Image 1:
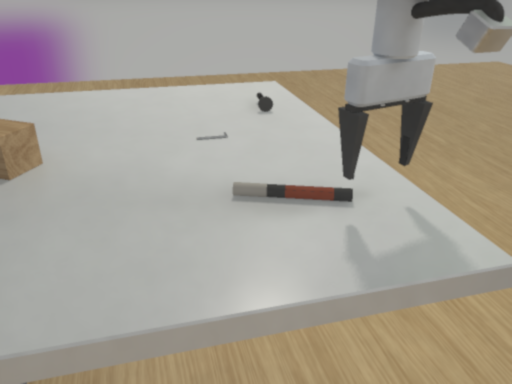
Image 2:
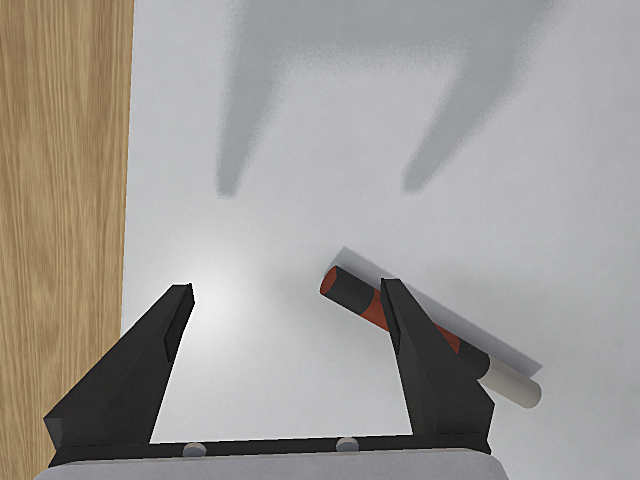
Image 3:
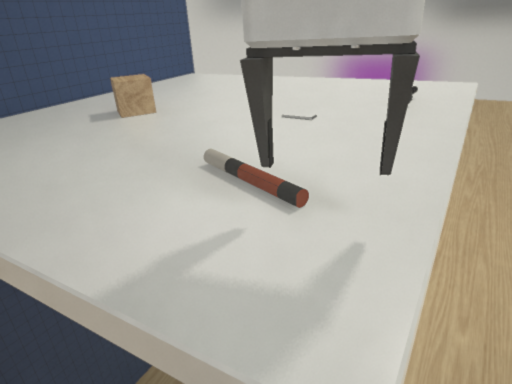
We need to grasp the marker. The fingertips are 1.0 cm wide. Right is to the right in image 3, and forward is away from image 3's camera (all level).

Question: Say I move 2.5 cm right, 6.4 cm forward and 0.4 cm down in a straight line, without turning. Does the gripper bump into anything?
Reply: No.
